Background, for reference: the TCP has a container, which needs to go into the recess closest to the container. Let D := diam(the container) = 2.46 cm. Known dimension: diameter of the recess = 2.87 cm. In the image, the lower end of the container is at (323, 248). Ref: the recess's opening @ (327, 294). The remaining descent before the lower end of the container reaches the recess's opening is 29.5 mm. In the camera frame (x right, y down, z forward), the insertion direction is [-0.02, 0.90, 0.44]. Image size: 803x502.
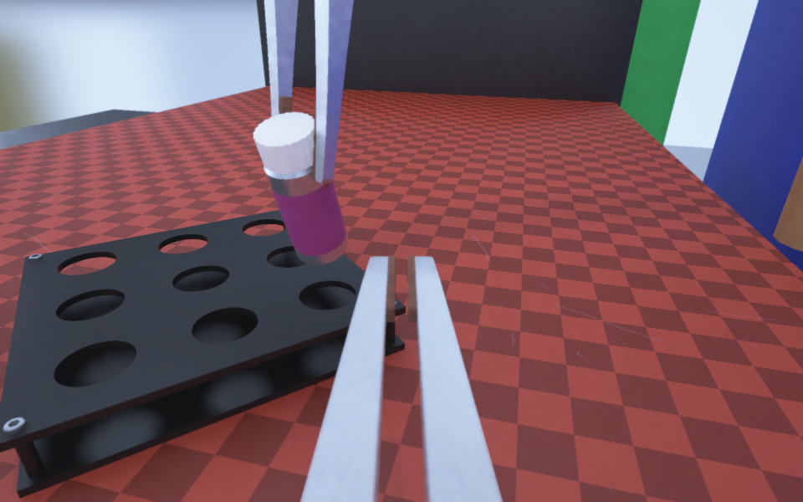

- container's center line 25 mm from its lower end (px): (310, 207)
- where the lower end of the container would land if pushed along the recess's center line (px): (326, 301)
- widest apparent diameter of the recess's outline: 57 px
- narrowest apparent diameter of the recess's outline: 29 px
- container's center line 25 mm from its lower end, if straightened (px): (319, 197)
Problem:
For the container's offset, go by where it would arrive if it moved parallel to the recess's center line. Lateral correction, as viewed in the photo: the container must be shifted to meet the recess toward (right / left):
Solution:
Right
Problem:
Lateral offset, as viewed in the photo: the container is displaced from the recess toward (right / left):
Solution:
Left
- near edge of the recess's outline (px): (328, 309)
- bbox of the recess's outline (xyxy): [299, 280, 356, 309]
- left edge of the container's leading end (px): (301, 252)
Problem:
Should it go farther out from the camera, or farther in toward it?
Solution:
Farther out from the camera, 7 mm.
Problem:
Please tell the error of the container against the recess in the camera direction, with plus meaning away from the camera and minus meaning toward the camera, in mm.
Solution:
-7 mm
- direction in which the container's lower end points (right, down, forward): [0.11, 0.69, 0.71]
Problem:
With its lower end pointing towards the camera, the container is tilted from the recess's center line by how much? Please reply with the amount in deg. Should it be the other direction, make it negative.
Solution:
-18.7
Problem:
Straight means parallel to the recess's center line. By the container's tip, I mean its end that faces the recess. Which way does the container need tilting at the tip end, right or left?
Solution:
Left
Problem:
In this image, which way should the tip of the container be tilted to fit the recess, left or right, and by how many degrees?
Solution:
Left, 10.2 degrees
